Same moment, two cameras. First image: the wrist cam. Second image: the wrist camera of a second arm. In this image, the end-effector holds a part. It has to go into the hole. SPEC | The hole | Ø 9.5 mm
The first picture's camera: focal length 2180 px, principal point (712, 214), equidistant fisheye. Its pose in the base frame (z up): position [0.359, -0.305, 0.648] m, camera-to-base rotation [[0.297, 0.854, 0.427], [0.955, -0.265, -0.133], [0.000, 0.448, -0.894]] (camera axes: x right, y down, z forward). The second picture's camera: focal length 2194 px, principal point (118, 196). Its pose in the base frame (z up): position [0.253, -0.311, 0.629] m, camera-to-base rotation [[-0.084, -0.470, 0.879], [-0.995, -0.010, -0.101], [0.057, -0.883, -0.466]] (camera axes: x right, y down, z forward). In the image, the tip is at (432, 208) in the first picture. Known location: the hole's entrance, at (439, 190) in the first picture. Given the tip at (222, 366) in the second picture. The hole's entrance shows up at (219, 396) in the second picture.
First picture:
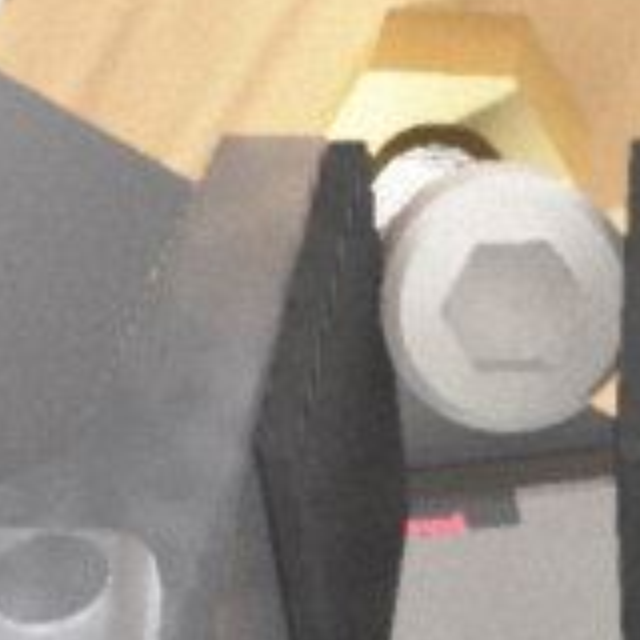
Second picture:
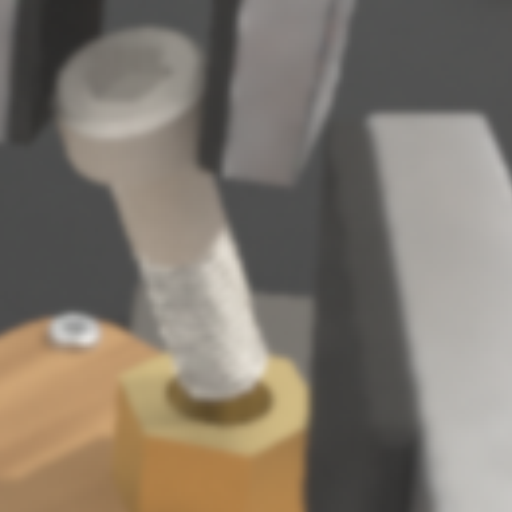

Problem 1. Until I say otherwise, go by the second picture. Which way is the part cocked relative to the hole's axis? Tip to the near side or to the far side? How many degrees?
16 degrees to the far side
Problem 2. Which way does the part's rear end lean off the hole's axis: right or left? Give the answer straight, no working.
left
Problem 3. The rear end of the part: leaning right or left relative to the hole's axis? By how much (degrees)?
16 degrees left
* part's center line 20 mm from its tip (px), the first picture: (476, 260)
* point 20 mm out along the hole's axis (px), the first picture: (398, 349)
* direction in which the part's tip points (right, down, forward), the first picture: [-0.24, -0.14, 0.96]
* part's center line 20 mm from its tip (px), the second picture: (168, 200)
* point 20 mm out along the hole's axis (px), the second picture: (238, 191)
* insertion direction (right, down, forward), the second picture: [-0.06, 0.88, 0.47]
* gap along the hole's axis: 3.2 mm
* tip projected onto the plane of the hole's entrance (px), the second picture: (219, 398)
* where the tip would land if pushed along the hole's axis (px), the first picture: (438, 185)
